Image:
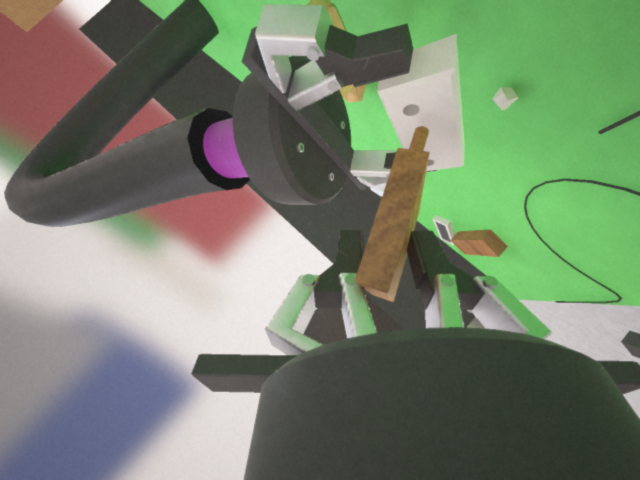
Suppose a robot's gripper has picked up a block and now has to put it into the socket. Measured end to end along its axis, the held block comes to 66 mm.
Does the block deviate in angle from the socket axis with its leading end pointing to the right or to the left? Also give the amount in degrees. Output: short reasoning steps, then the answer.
Leading end at [418, 160]
50 mm back along its center line: [389, 258]
If it were straight, that would be at [412, 263]
The difference has a component of 23.7 px to the left
At about 2.36 px/mm, that's 23.7 / 2.36 = 10.0 mm
Its rear end leans asin(10.0 / 50) = 12° that way, so its leading end points to the right
Final answer: Right, 12°

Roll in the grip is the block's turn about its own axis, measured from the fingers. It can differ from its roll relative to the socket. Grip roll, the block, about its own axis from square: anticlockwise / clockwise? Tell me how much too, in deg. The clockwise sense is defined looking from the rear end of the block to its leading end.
Anticlockwise, 14°

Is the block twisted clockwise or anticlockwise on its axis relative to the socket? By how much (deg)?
Clockwise, 14°

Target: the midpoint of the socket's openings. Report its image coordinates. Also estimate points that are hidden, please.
[420, 140]

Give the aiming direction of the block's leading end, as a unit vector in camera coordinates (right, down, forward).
[0.33, -0.93, 0.19]

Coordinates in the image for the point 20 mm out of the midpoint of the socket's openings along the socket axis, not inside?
[418, 177]

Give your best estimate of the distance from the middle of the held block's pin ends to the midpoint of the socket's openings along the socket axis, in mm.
11.0 mm

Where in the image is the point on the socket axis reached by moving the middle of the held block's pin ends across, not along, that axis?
[419, 160]

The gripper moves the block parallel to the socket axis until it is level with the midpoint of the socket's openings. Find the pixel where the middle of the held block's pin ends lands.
[419, 140]
